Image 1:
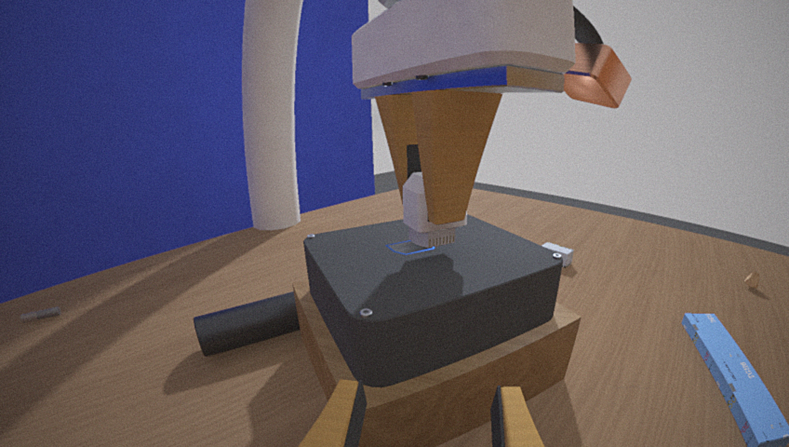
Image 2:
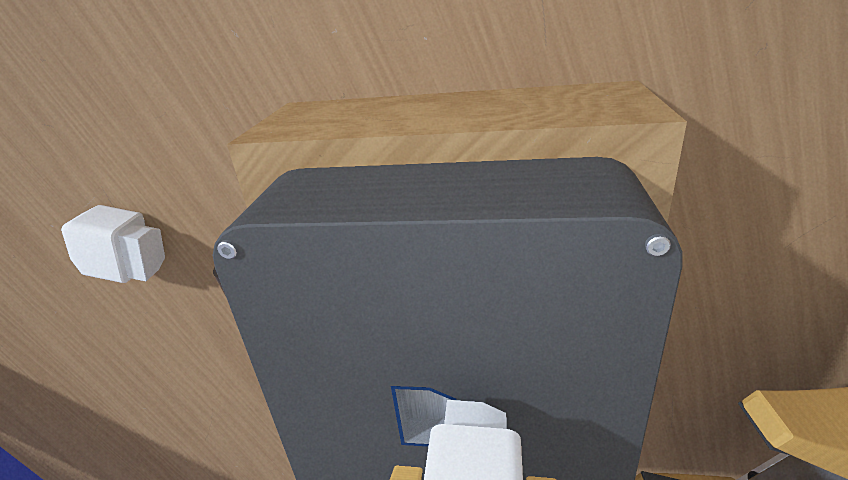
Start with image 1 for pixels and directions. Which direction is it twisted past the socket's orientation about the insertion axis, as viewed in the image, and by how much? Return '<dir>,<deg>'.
clockwise,2
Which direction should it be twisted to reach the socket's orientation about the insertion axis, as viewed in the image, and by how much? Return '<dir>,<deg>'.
counterclockwise,2
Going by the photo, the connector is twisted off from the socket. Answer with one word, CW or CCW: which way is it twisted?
CW
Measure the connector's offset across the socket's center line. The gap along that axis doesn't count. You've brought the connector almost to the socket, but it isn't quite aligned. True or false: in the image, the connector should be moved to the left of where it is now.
True
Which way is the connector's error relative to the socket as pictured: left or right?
Right
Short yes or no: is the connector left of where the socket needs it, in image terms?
No
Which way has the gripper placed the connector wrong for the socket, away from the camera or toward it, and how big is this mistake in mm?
Toward the camera, 9.1 mm.
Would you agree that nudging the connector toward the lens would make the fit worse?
Yes
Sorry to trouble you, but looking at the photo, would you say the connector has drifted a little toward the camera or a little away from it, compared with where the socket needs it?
toward
